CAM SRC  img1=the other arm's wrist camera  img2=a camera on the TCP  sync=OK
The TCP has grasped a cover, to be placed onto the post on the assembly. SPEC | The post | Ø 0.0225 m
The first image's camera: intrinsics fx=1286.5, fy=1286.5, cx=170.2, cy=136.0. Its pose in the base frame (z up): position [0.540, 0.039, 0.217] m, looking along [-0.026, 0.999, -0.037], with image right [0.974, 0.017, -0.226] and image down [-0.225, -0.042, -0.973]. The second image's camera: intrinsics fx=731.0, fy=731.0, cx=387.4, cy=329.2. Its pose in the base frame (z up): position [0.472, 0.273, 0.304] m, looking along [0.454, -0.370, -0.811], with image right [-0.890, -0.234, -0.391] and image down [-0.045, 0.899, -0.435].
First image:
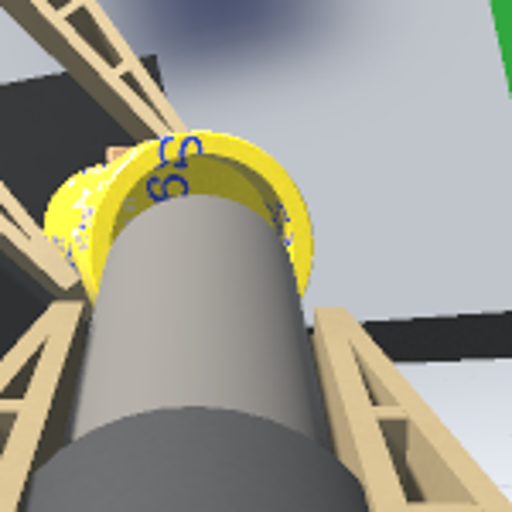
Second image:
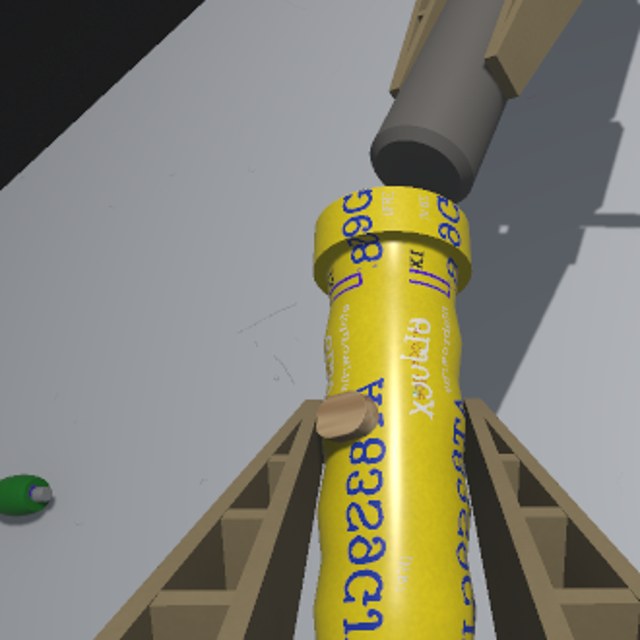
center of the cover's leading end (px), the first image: (203, 247)
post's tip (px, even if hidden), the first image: (198, 282)
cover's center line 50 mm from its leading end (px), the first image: (131, 236)
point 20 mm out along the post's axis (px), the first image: (199, 231)
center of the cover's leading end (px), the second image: (392, 232)
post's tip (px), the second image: (417, 175)
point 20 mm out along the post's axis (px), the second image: (383, 248)
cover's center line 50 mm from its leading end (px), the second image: (393, 486)
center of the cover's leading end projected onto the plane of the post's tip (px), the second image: (417, 178)
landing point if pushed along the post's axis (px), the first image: (203, 288)

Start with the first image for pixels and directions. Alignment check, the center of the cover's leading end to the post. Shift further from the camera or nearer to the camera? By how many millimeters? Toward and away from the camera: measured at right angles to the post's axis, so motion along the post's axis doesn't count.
nearer, 0.7 mm

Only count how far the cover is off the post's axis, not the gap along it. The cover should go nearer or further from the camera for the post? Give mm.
Nearer, 0.7 mm.

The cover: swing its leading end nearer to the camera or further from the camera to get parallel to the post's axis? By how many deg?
further, 16 deg

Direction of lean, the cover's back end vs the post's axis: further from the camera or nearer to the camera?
further

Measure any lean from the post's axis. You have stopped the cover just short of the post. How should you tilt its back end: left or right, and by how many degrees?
Right, 14°
